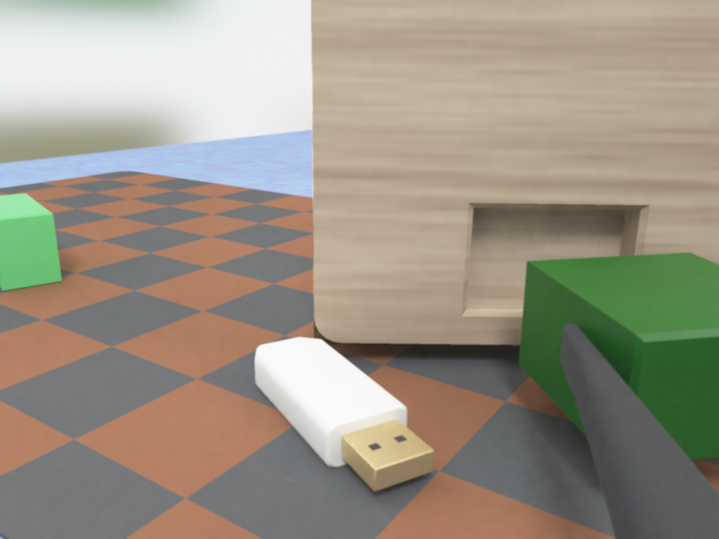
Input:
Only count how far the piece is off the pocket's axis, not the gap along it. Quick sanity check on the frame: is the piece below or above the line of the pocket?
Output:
Below
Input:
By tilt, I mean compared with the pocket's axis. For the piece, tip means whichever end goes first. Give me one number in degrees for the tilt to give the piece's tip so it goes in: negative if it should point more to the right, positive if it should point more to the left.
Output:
-10°
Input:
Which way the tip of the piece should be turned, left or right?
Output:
It should be turned to the right.
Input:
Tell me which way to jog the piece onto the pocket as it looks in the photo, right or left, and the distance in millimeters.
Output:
Left, 7 millimeters
